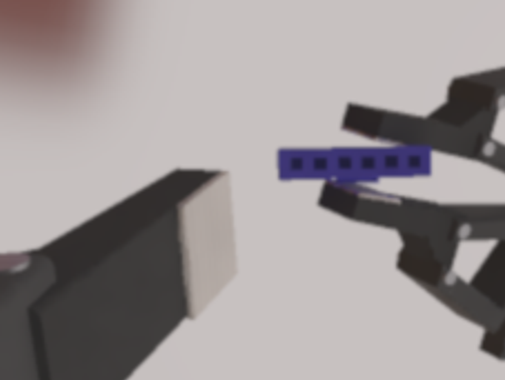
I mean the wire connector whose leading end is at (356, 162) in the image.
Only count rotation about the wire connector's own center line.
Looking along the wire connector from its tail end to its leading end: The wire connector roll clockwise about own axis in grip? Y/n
yes
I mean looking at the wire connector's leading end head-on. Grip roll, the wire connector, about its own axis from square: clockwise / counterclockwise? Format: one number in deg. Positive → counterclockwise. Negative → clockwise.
+17
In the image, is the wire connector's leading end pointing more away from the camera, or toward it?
toward
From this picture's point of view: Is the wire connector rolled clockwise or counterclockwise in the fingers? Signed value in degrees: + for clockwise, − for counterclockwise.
-17
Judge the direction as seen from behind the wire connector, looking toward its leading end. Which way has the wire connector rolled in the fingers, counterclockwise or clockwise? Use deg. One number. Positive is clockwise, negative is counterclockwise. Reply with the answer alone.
+17
